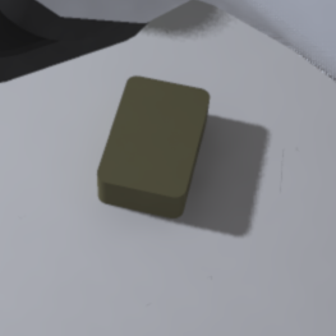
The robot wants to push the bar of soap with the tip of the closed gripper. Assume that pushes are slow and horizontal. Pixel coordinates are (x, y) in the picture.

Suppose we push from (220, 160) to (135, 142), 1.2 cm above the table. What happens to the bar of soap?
It slides along with almost no turn.

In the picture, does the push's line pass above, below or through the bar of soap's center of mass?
Through it

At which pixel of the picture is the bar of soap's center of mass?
(154, 145)

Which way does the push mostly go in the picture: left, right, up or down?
left
